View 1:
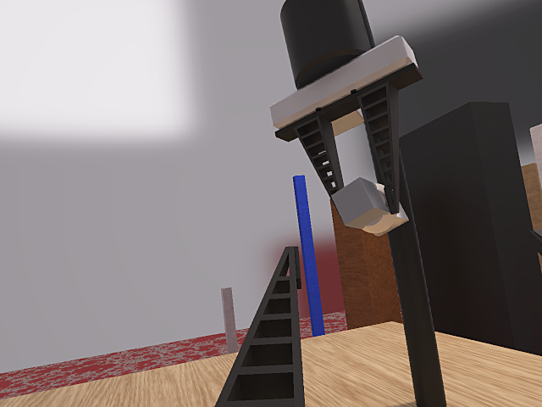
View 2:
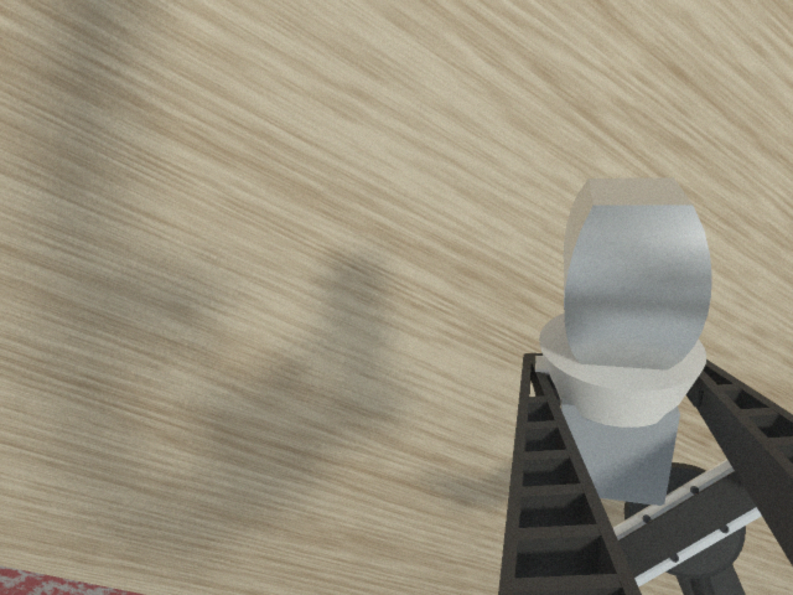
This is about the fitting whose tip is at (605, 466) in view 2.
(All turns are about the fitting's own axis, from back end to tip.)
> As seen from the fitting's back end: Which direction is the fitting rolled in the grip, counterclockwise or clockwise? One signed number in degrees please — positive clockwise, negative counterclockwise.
14
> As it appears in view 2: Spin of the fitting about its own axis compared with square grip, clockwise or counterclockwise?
clockwise
